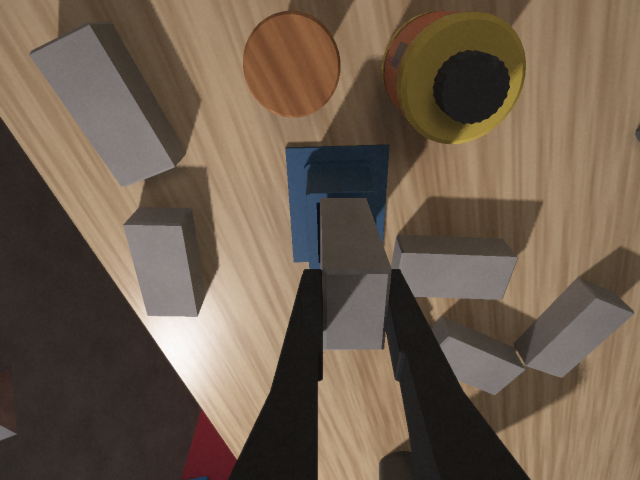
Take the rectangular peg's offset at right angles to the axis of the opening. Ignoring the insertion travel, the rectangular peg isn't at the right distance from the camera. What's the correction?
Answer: Move it farther from the camera.

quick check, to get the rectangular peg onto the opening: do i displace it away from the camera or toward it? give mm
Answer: away from the camera, 5 mm

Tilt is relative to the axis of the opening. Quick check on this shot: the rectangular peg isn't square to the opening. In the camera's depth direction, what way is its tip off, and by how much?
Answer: Away from the camera, 5°

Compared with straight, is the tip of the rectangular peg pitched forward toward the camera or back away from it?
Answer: The tip is pitched back away from the camera.
